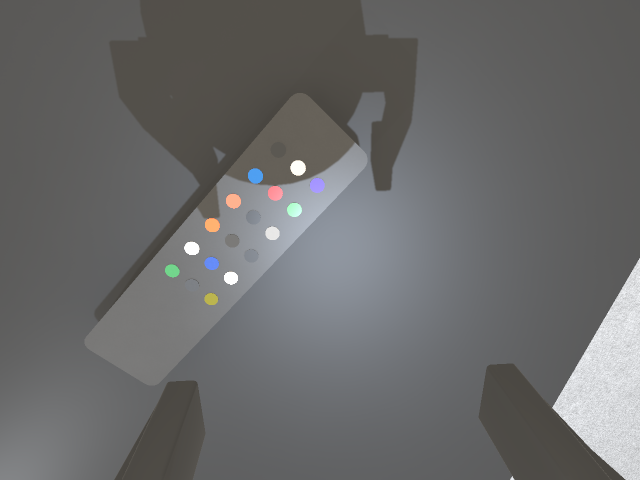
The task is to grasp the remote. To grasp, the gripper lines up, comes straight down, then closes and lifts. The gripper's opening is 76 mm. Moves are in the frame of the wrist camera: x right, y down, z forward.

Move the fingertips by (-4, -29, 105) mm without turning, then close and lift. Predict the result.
A finger hits the remote on the way in.
